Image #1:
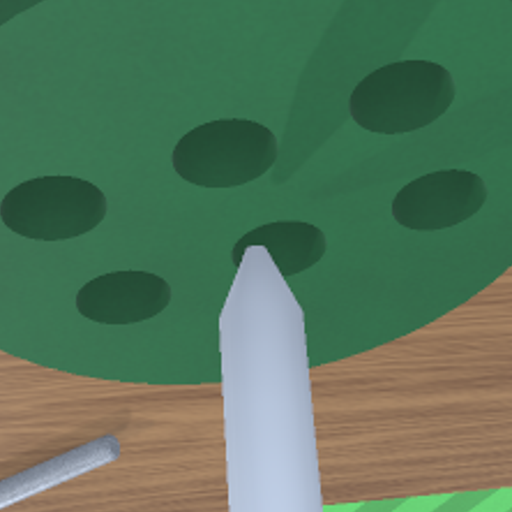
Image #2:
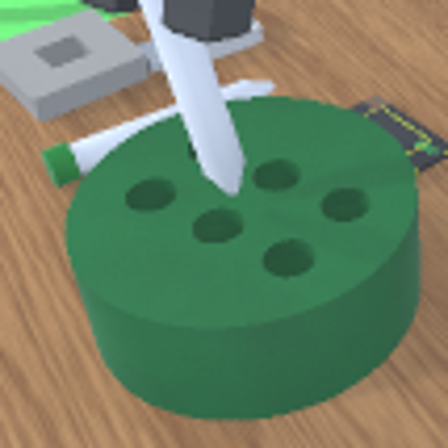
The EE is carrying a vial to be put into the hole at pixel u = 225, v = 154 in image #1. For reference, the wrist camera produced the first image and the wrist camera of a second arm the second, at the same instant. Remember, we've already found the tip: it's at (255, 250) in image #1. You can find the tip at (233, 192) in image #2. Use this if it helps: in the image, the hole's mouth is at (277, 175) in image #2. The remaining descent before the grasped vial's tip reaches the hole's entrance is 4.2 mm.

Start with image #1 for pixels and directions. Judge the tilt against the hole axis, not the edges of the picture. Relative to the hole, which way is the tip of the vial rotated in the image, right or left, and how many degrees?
Right, 4 degrees

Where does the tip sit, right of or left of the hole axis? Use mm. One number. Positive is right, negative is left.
1.8

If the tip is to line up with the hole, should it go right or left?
left

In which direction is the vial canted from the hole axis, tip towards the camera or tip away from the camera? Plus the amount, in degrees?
6 degrees towards

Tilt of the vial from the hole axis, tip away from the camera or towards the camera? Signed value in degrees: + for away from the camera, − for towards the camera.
-6

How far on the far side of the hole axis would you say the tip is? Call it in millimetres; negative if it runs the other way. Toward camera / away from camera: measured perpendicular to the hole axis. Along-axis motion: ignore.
13.4

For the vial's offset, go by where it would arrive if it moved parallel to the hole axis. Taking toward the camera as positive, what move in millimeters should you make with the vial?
13.4 mm
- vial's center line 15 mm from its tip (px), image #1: (265, 371)
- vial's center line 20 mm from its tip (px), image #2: (210, 127)
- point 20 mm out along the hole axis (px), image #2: (267, 111)
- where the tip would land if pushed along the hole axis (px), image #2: (235, 205)
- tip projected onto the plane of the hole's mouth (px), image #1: (251, 221)
